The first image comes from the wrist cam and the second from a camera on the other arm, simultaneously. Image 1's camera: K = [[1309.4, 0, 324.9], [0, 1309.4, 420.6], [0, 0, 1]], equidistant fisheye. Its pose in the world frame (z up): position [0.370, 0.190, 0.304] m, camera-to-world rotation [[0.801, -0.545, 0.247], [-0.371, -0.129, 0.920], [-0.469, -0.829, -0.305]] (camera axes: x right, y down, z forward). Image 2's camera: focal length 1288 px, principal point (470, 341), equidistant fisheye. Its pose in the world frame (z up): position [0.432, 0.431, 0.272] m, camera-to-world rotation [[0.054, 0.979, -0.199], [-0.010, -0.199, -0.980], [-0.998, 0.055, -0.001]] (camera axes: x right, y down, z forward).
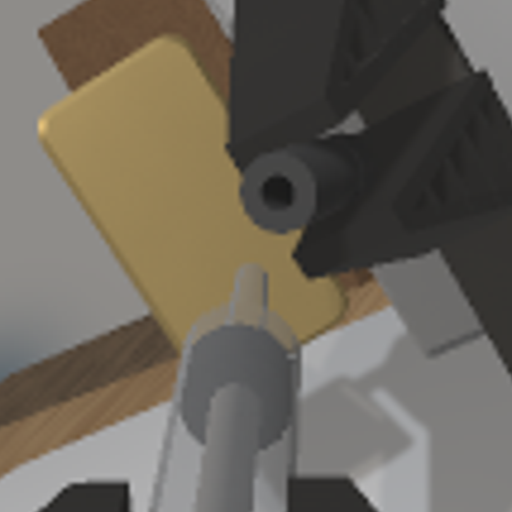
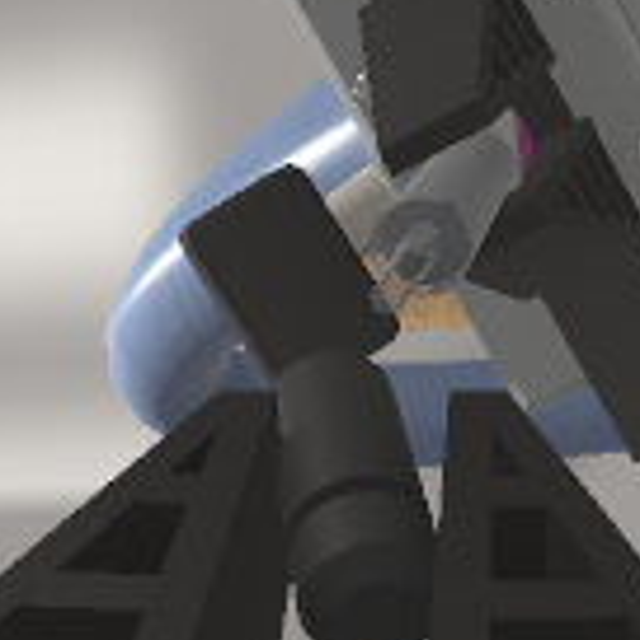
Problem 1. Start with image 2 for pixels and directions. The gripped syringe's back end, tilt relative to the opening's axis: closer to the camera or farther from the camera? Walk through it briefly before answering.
Tip at (387, 297)
50 mm back along its center line: (461, 188)
If it were straight, that would be at (327, 117)
The difference has a component of 92.1 px farther from the camera
At about 7.26 px/mm, that's 92.1 / 7.26 = 12.7 mm
Its back end leans asin(12.7 / 50) = 15° that way, so its tip points closer to the camera
=> Farther
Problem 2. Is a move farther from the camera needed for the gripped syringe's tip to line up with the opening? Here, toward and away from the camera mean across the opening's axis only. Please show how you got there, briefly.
Tip at (387, 297), opening at (331, 406)
Gap along the axis ≈ 19.8 mm
Pushed straight in, it lands at (426, 413)
Its miss has a component of 32.6 px farther from the camera
Scale that way ≈ 10.87 px/mm
Offset = 32.6 / 10.87 = 3.0 mm
=> No
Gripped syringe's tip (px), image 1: (252, 277)
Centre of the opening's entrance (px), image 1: (277, 193)
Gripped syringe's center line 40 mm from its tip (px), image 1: (226, 486)
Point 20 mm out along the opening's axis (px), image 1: (206, 221)
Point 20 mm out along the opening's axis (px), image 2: (306, 288)
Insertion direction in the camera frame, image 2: [0.21, 0.48, -0.85]
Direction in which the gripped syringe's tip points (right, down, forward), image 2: [-0.13, 0.31, -0.94]
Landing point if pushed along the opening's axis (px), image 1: (317, 242)
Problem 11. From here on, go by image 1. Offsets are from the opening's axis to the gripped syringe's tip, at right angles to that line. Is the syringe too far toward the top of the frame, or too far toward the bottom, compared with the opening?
Too far toward the bottom
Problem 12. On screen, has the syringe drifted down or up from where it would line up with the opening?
Down
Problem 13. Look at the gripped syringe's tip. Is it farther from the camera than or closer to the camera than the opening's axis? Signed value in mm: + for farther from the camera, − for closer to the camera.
-2.0
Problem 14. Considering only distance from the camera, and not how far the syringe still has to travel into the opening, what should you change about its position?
Move it farther from the camera
